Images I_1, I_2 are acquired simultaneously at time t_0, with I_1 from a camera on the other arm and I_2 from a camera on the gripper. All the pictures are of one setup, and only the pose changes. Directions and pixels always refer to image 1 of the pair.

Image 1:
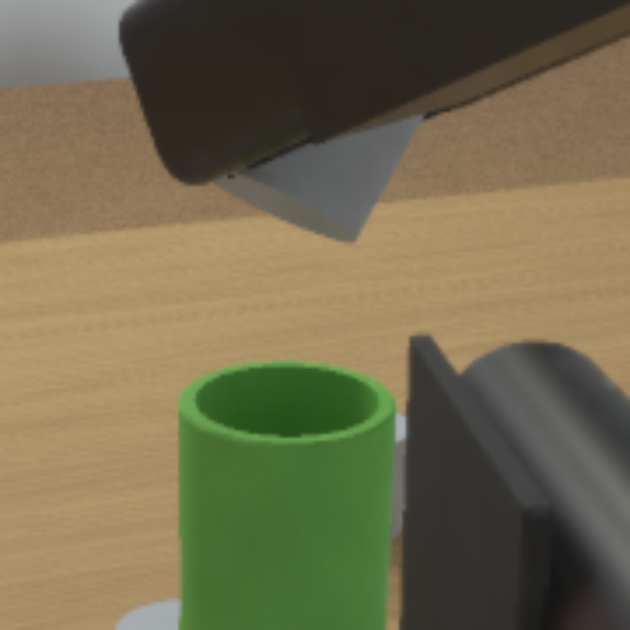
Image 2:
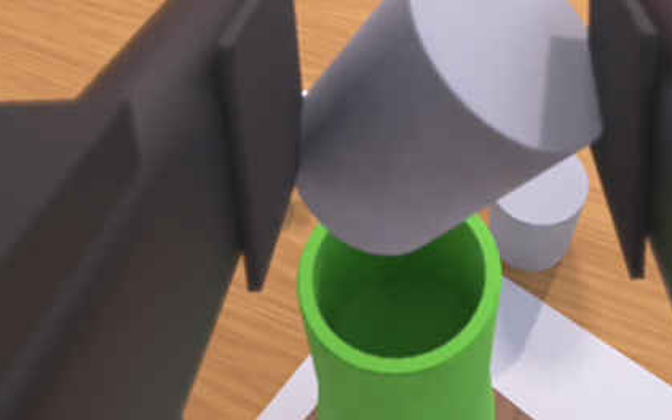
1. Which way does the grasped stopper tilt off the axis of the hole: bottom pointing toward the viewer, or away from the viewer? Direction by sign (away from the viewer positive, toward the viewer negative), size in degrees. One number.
-25
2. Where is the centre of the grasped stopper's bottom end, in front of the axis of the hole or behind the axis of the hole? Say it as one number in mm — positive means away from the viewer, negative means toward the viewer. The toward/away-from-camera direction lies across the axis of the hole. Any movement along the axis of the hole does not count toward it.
-1.8
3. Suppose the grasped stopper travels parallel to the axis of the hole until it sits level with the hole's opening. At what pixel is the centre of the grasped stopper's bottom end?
(271, 404)

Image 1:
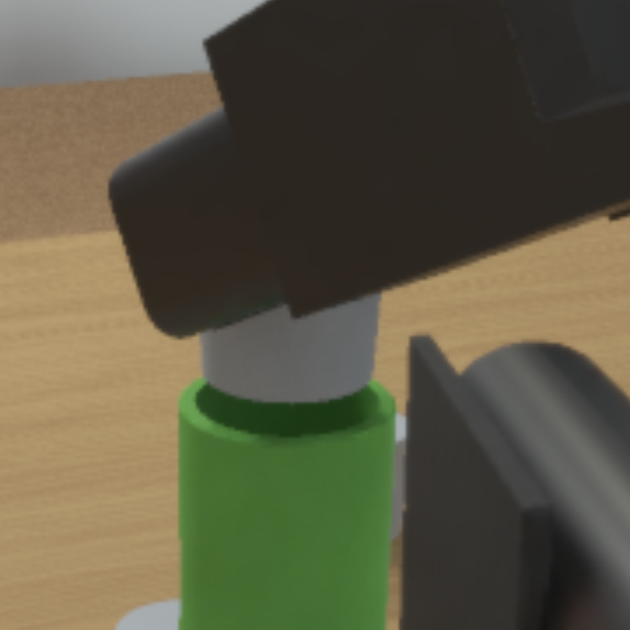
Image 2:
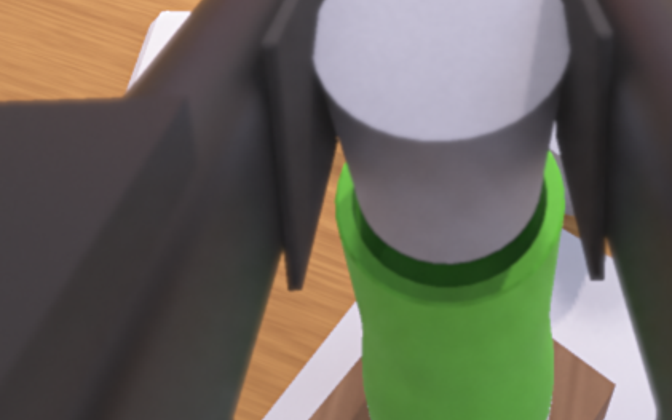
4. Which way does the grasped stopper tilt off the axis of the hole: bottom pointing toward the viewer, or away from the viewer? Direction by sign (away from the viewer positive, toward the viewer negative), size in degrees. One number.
0
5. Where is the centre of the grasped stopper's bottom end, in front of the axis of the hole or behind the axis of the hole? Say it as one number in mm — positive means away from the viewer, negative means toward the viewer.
0.0
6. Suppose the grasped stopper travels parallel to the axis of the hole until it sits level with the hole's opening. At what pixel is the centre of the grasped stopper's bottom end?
(286, 399)

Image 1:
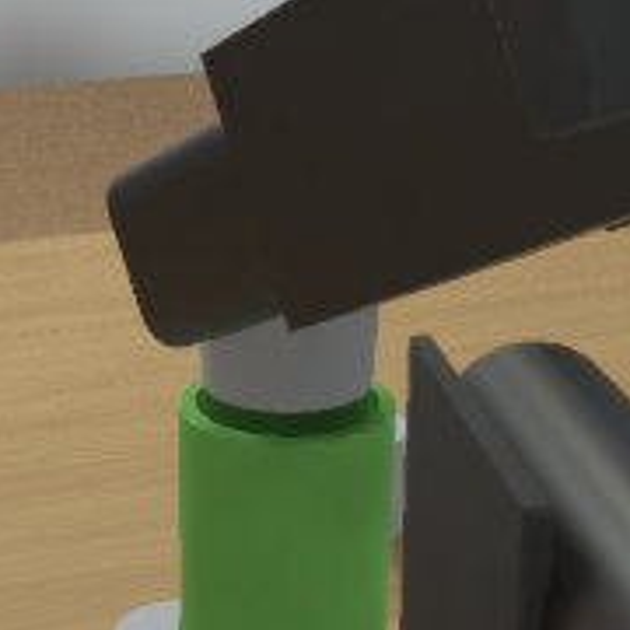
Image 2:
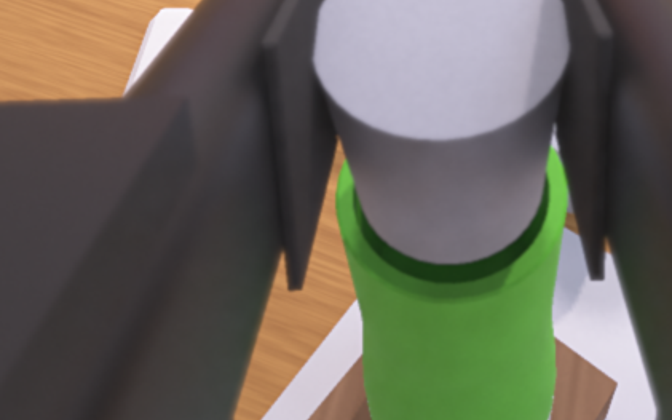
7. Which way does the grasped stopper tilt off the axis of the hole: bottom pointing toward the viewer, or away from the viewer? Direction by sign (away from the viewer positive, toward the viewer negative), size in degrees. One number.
0
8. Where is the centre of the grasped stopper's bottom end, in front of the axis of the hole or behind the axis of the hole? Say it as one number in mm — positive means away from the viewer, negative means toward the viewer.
0.0
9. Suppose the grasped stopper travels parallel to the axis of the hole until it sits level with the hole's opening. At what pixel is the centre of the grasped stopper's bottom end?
(286, 399)

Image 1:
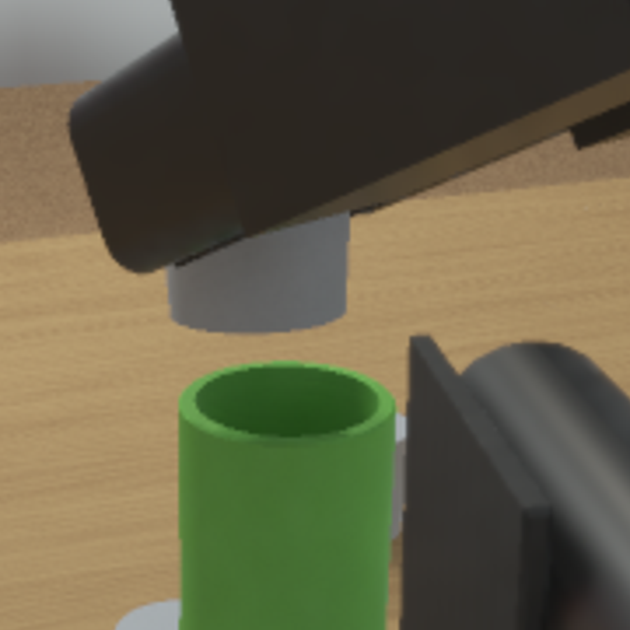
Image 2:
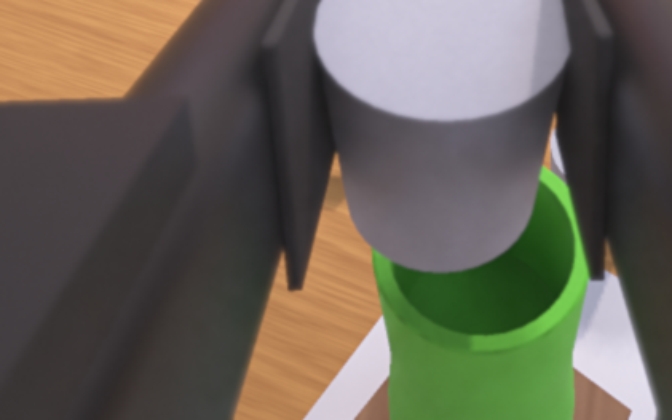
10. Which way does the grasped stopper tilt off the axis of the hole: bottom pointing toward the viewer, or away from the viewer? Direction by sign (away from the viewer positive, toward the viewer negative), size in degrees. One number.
-6
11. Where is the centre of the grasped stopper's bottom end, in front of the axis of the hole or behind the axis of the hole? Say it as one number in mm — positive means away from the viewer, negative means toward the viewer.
-2.9
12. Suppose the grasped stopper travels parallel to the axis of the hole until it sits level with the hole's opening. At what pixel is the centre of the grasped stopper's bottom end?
(256, 407)

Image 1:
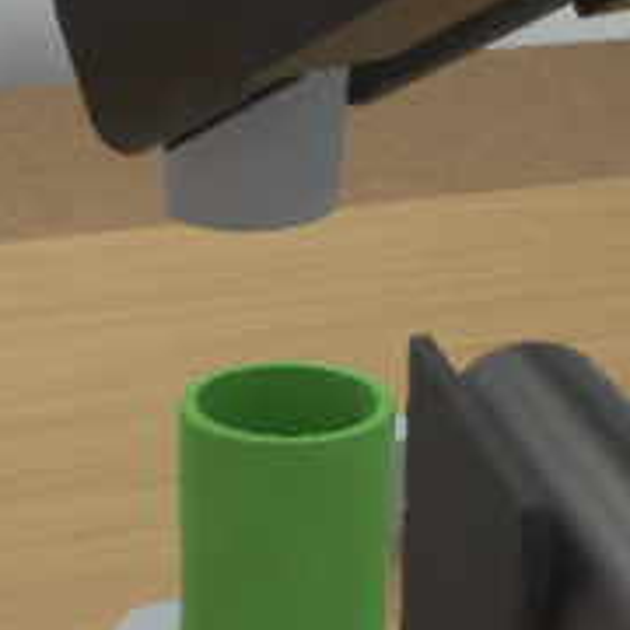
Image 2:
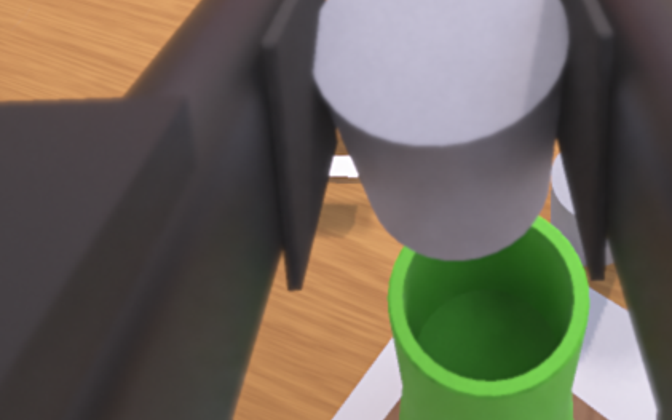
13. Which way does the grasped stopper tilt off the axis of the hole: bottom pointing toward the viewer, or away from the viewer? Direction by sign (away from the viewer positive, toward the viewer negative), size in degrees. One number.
3
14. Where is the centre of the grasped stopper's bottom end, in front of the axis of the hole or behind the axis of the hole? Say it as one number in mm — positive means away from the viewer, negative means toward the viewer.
0.0
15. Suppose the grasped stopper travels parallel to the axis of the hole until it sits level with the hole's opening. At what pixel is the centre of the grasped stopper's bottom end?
(248, 398)

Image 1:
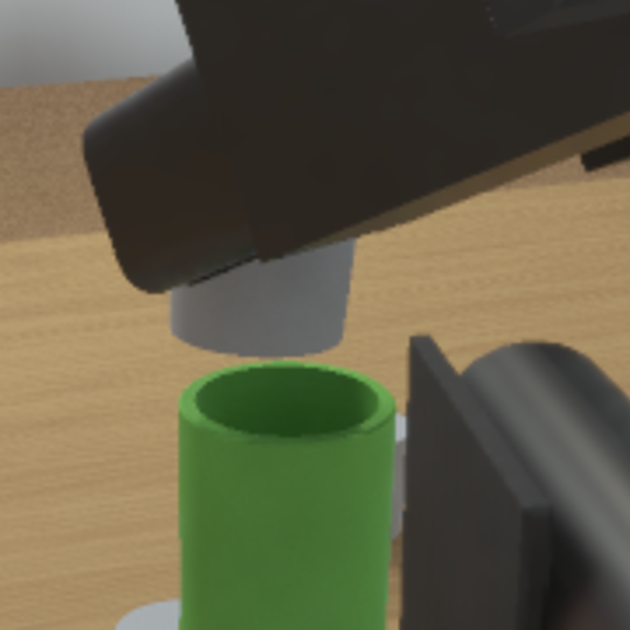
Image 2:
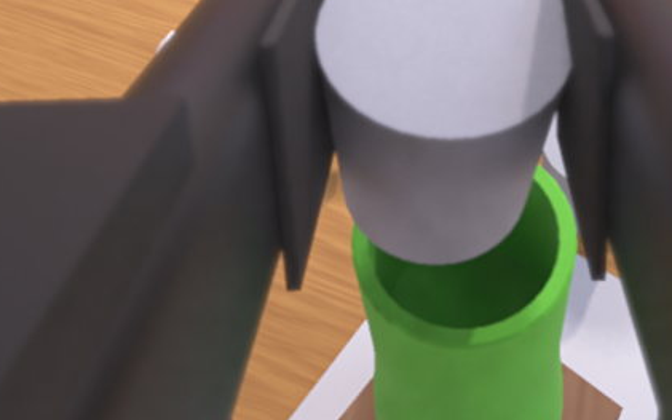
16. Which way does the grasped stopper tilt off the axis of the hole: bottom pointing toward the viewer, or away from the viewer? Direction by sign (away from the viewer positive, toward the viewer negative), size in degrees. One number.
-4
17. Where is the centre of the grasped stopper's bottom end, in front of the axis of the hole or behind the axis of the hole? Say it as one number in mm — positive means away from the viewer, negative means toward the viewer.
-0.4
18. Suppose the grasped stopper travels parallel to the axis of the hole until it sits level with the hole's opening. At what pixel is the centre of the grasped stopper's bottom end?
(255, 400)
